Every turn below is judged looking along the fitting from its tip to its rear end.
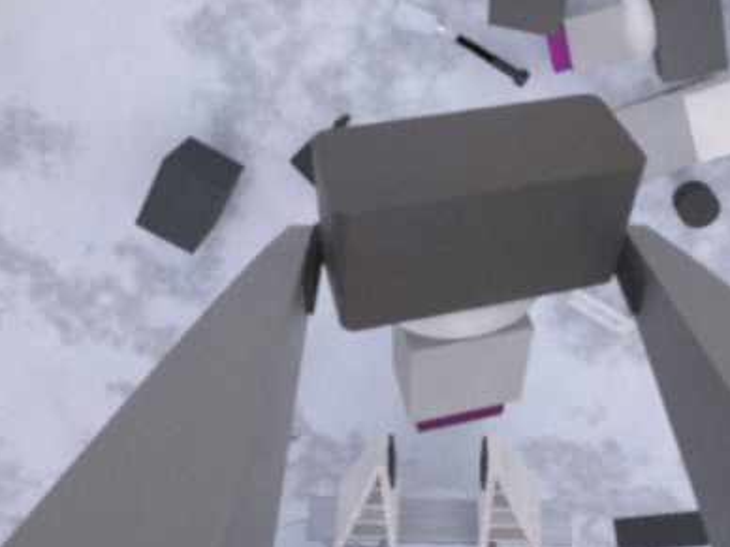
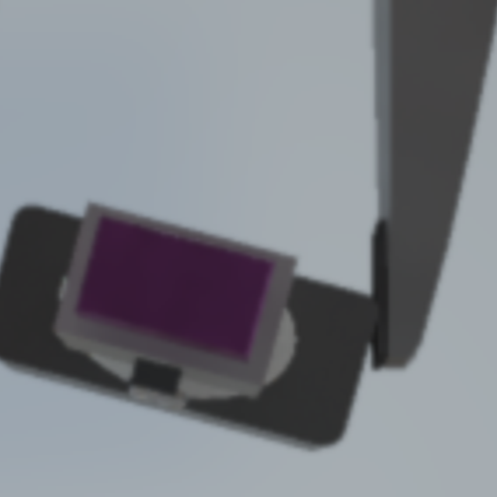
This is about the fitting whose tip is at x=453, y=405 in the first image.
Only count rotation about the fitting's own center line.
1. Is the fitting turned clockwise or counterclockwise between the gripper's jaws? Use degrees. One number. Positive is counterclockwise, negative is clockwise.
-15
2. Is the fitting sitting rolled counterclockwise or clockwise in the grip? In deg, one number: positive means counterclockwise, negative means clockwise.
-15
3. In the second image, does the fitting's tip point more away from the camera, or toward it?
toward
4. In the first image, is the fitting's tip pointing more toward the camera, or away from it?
away
